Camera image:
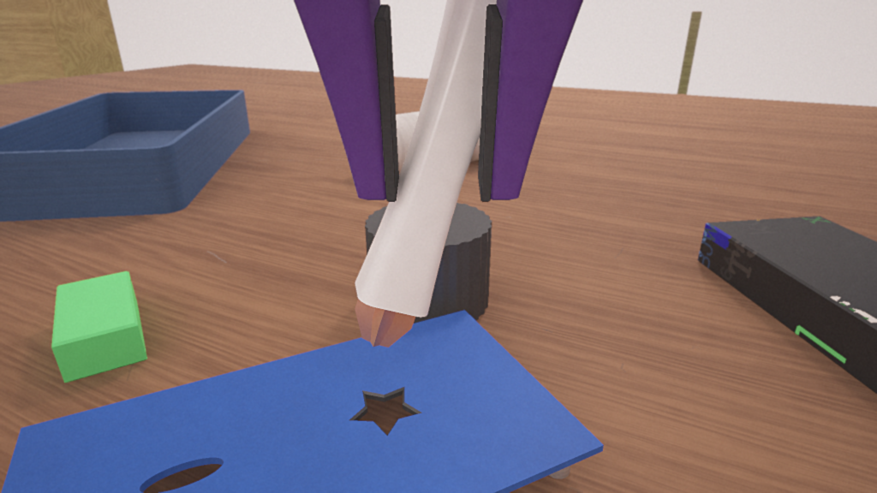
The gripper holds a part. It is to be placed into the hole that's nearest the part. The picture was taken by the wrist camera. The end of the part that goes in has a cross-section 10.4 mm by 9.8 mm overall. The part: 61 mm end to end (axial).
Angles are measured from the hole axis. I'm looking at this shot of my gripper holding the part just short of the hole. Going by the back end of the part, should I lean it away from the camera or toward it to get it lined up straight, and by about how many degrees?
Toward the camera, 7.7°
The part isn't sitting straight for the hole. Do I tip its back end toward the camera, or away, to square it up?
Toward
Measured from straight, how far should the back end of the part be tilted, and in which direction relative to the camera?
7.7°, toward the camera
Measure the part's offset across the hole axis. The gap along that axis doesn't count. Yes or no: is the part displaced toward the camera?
Yes
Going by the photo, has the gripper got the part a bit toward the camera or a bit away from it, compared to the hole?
A bit toward the camera, 5.1 mm.
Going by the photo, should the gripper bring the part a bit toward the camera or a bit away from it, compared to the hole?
A bit away from the camera, 5.1 mm.
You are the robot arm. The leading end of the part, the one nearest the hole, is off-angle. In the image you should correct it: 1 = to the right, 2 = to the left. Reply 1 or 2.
1
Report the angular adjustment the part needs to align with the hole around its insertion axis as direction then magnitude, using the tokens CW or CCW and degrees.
CCW 14.7
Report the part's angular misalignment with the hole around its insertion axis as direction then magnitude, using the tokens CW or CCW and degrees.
CW 14.7
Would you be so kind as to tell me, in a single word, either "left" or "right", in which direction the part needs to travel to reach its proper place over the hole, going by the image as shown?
right
